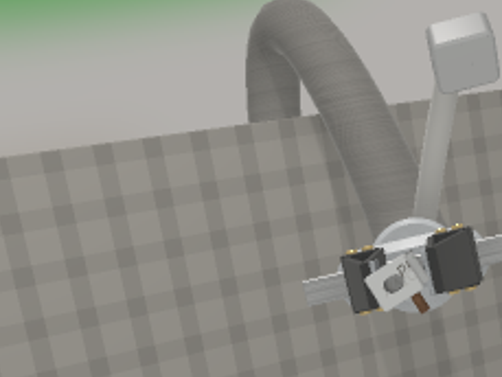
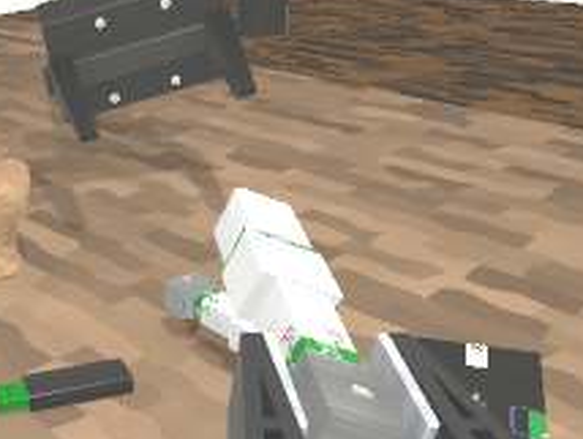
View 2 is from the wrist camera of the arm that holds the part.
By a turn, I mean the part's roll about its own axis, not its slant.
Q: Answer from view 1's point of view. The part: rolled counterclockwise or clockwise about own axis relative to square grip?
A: counterclockwise

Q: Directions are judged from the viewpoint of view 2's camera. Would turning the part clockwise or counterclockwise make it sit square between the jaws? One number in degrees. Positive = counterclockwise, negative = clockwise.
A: 20
